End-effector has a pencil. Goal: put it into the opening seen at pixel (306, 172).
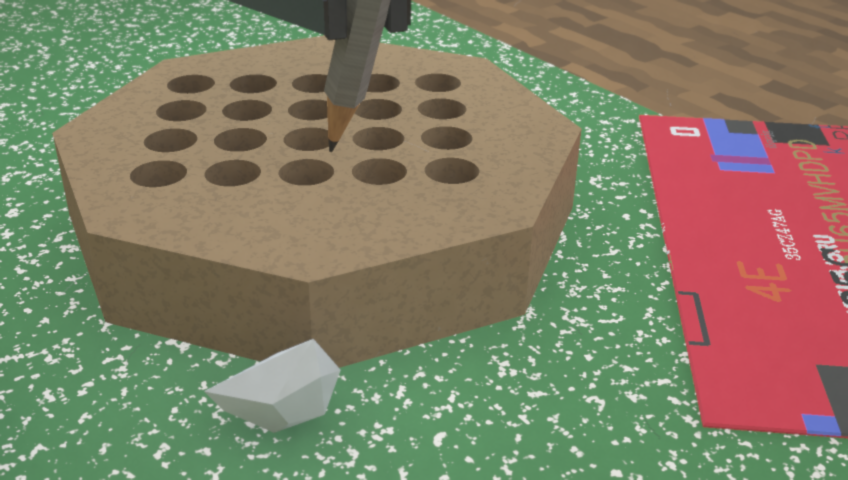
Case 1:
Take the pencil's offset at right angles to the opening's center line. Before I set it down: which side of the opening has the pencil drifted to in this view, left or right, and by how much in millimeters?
Right, 6.7 millimeters

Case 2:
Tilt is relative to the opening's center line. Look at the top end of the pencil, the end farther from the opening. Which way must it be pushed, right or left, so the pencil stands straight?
Left

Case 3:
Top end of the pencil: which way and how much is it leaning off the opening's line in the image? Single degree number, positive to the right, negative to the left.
11°

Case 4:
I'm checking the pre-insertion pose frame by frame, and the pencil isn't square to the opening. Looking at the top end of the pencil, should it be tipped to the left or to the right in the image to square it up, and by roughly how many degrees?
To the left, about 11°

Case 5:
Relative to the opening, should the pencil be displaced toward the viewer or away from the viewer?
Toward the viewer

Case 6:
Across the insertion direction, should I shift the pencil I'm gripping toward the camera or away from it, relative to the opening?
I should shift it toward the camera.

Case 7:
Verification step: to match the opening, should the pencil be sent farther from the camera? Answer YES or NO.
NO

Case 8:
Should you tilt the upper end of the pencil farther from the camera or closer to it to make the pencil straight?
farther

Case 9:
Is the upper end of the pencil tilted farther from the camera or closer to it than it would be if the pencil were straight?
closer
